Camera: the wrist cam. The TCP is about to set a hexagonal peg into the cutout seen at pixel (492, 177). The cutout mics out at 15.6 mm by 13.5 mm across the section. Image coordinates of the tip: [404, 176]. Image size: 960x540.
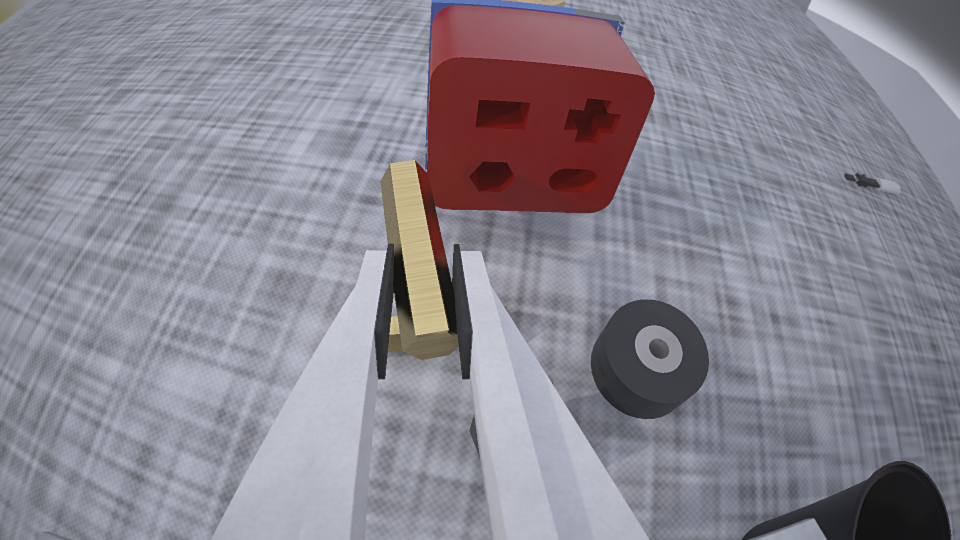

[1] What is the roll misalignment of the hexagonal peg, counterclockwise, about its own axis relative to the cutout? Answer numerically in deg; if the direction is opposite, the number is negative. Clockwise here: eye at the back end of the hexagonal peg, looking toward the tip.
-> +4.3
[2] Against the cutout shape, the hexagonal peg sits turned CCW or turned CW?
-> CCW
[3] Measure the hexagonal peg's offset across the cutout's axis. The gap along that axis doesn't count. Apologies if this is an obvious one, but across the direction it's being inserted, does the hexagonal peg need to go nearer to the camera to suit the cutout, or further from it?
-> further
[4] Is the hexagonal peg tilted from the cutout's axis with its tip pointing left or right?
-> left
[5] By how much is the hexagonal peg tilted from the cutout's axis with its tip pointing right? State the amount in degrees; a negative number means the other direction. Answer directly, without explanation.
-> -8.7
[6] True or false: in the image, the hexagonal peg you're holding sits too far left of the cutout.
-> True
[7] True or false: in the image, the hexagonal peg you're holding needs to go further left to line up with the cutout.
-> False
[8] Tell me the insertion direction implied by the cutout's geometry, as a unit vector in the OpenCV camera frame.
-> [-0.06, -0.81, 0.58]
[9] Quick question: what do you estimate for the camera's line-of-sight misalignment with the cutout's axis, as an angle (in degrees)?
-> 43.1
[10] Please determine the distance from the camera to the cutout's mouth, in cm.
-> 15.5 cm
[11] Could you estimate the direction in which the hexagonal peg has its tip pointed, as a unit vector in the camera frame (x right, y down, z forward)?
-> [-0.21, -0.80, 0.56]
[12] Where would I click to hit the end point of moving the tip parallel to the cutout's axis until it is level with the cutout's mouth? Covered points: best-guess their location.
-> [406, 138]
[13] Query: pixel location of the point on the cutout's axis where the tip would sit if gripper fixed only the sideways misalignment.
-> [497, 214]
